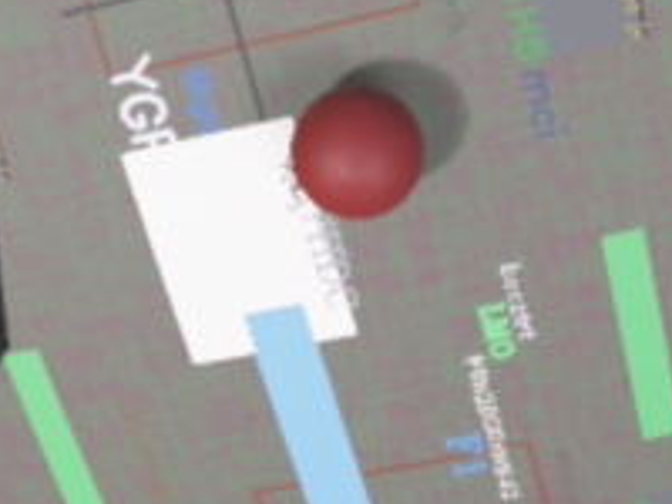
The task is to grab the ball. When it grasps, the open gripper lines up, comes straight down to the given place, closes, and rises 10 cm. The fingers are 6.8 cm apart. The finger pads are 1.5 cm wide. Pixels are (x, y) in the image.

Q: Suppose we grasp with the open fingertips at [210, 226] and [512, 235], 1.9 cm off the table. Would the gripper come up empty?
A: Yes.
